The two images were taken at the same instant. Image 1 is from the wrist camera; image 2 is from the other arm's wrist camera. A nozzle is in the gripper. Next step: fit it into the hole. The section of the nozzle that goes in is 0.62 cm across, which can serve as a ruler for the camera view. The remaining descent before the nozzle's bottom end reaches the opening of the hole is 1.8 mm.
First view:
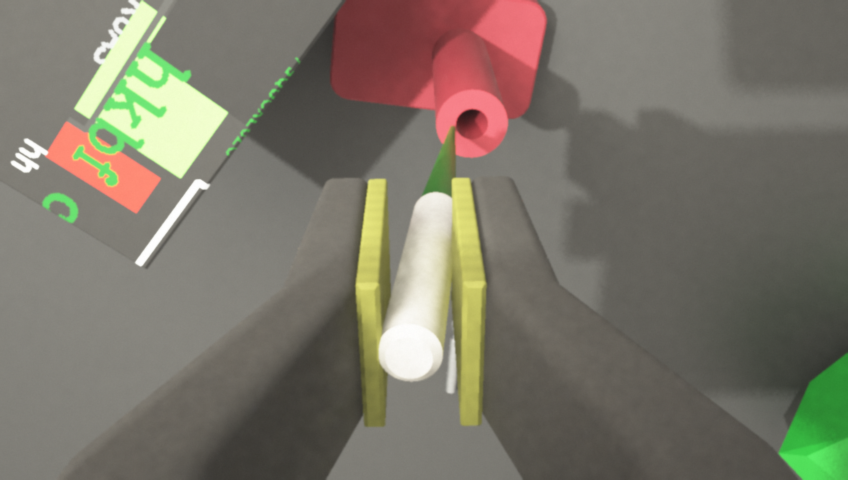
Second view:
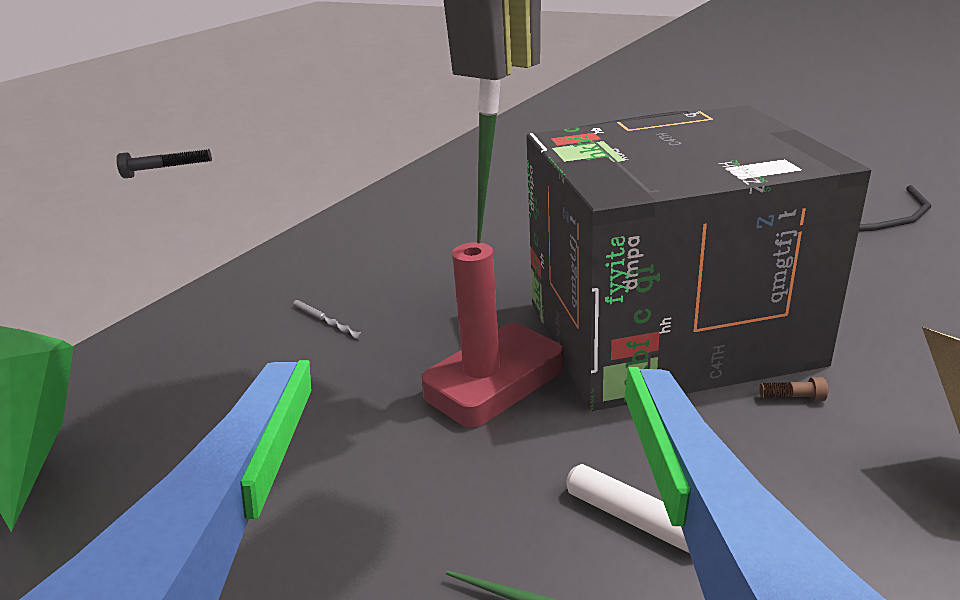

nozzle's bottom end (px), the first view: x=452, y=128
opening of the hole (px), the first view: x=471, y=124
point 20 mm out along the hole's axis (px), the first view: x=478, y=160
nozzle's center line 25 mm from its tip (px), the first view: x=445, y=164
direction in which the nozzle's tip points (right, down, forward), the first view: [0.08, -0.39, 0.92]
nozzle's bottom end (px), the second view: x=478, y=242
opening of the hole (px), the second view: x=472, y=251
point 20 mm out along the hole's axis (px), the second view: x=468, y=202
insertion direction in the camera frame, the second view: [0.06, 0.86, 0.51]
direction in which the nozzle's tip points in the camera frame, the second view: [-0.07, 0.87, 0.49]
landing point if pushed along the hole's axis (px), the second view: x=479, y=247
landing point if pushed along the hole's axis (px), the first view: x=452, y=125
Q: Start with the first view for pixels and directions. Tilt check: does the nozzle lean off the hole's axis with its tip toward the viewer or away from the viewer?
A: away
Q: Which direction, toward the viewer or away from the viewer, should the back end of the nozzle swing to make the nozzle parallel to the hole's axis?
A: away
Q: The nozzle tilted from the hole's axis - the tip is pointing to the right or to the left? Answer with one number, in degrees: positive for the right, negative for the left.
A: 4.4
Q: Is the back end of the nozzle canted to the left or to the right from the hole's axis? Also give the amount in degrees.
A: 4.4° left
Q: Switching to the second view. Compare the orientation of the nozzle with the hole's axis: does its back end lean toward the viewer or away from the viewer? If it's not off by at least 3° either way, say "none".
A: none
